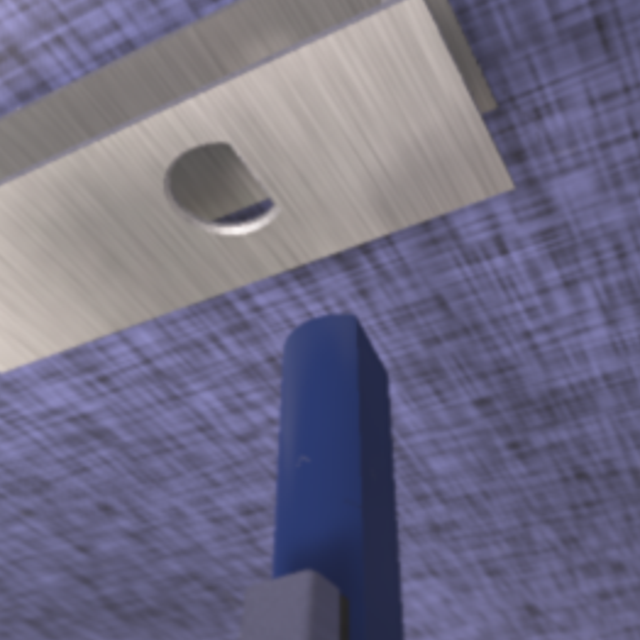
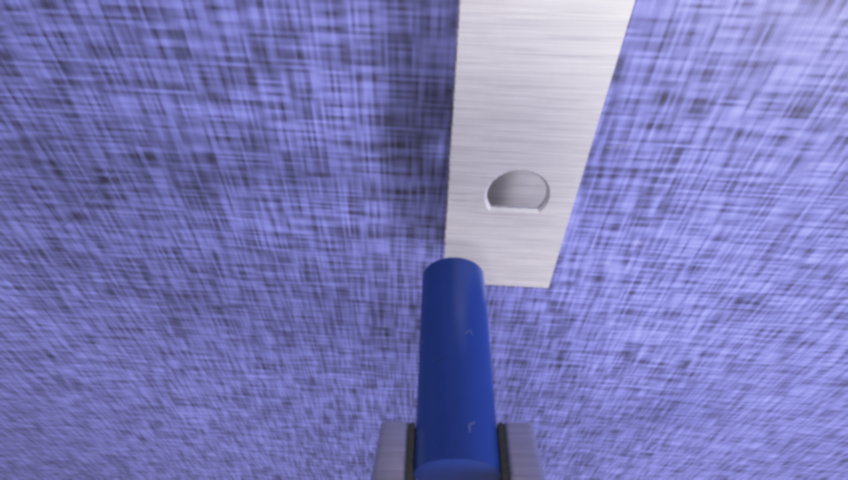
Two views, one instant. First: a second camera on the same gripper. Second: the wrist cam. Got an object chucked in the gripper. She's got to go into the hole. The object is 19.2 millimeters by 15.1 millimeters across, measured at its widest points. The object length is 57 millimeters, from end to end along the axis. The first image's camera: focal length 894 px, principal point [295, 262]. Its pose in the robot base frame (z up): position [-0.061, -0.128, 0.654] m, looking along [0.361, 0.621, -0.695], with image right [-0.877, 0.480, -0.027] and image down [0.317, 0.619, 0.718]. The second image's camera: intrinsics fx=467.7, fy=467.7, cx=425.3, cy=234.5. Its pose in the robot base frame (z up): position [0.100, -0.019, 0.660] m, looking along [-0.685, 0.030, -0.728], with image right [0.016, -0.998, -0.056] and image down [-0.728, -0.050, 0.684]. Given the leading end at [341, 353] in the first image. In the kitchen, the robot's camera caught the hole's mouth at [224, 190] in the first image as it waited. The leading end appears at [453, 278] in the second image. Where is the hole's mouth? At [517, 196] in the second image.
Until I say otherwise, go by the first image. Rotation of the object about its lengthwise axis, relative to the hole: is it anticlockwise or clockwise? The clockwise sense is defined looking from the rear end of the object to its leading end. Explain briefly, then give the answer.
Across its leading end, its midline runs from [299, 363] to [385, 342]
Matched to the hole, that would run from [301, 366] to [383, 339]
So it's rolled about 6° clockwise
Answer: clockwise
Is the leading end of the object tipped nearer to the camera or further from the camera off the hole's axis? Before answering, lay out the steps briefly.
If it were straight, the object would be seen about 52° from end-on
It's seen about 50° from end-on
Its rear end leans 52 - 50 = 2° nearer to the camera, so its leading end points further from the camera
Answer: further
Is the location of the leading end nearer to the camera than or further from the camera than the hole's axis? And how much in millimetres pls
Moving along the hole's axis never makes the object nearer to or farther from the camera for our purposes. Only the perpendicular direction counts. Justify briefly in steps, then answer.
The first image: leading end at [341, 353], hole at [224, 190]
The second image: leading end at [453, 278], hole at [517, 196]
Let g be the gap along the axis, d the offset away from the first image's camera, and s the offset to the right in the first image
s ≈ 21.2 mm
In the first image it looks 23.9 mm out along the axis: 0.67 g + 0.74 d - 0.08 s = 23.9
In the second image it looks 22.2 mm out along the axis: 0.63 g - 0.56 d + 0.54 s = 22.2
Solving: g = 26.5 mm, d = 10.6 mm
Answer: 10.6 mm further
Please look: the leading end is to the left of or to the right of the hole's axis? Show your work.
Leading end at [341, 353], hole at [224, 190]
Gap along the axis ≈ 26.5 mm
Pushed straight in, it lands at [340, 239]
Its miss has a component of 117.7 px to the right
Scale that way ≈ 5.55 px/mm
Offset = 117.7 / 5.55 = 21.2 mm
Answer: right
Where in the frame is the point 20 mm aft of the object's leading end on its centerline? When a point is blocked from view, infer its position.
[342, 457]
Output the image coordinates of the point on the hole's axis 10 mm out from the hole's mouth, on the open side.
[219, 230]
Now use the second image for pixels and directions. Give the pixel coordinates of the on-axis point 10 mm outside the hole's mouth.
[519, 216]
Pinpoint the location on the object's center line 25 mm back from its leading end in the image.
[454, 348]
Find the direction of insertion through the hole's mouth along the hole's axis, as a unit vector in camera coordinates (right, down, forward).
[0.06, -0.68, 0.73]
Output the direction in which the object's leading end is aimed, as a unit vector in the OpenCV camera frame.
[0.03, -0.70, 0.72]
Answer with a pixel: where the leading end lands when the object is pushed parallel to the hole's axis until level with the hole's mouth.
[454, 221]
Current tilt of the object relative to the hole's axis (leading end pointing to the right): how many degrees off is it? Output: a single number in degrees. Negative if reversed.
-1
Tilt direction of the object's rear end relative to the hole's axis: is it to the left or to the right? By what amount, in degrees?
1° right
